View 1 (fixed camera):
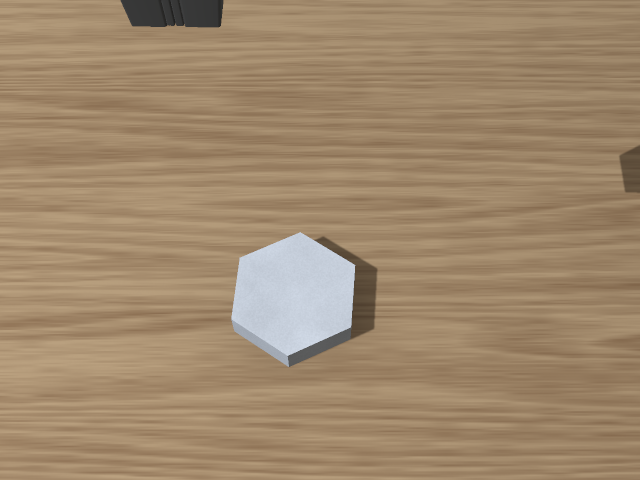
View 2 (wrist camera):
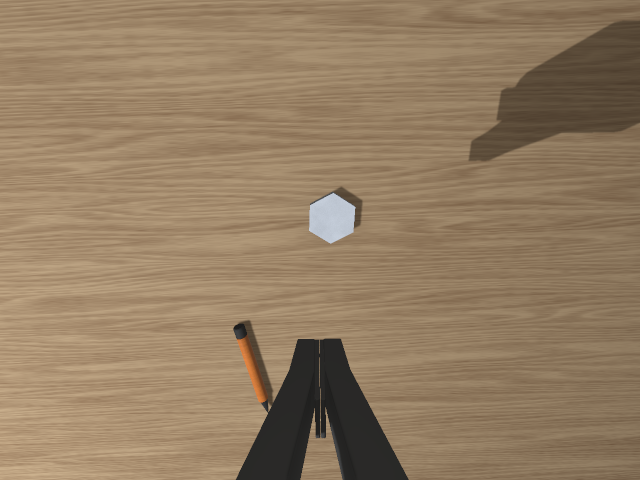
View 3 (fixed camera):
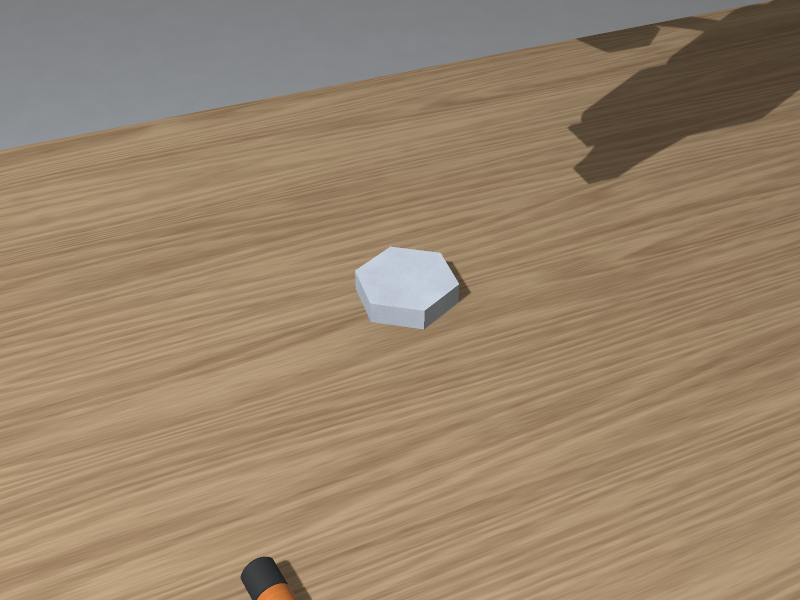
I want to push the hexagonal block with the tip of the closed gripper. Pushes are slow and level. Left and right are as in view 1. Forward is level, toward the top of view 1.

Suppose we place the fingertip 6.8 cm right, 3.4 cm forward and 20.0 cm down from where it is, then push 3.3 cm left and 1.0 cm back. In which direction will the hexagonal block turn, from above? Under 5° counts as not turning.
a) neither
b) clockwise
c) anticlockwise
a
